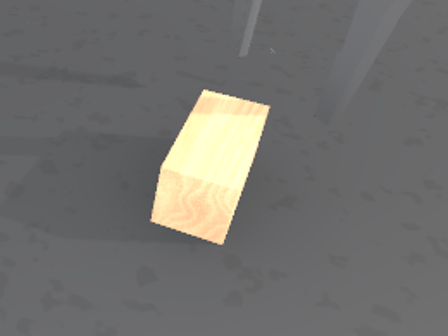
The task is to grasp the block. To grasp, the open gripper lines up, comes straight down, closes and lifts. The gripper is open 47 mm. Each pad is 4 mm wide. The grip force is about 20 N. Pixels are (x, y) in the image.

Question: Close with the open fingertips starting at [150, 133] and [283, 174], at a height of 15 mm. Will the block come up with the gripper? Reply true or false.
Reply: true
